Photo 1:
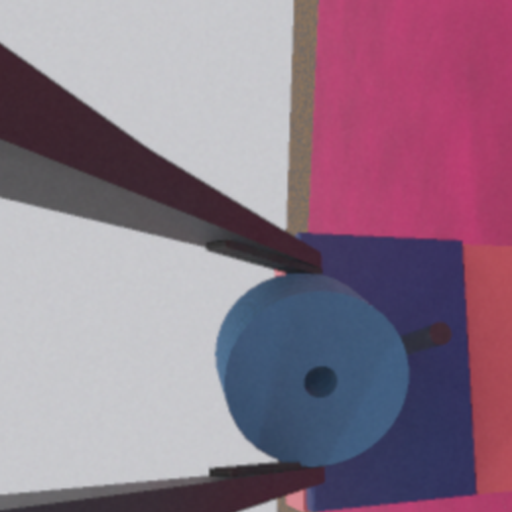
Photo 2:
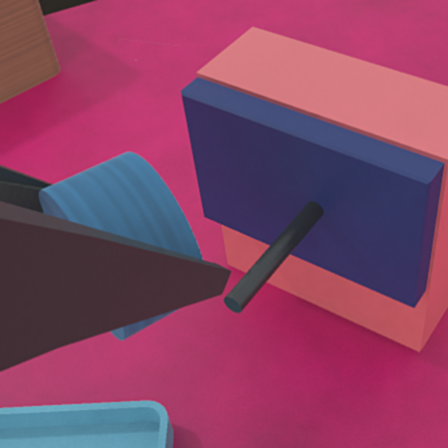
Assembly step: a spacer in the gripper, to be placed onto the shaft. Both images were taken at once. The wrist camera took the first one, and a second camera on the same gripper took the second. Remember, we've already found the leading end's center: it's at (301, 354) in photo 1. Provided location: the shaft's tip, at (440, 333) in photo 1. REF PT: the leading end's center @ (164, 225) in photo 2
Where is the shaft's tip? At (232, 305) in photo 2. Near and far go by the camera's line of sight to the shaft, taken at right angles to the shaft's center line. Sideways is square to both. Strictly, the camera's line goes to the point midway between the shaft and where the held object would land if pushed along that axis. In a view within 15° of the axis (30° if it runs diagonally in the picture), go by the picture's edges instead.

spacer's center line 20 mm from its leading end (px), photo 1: (319, 379)
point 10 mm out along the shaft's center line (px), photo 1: (454, 328)
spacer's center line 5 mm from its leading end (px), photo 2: (145, 235)
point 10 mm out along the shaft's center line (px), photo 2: (211, 329)
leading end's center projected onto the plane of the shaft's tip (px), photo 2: (196, 194)
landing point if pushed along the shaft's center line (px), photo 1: (292, 358)

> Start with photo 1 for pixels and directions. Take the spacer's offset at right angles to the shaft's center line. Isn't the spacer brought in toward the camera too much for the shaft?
Yes

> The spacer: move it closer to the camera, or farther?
Farther

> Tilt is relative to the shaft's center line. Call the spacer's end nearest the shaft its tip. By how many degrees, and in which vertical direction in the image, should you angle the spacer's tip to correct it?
19.5° down
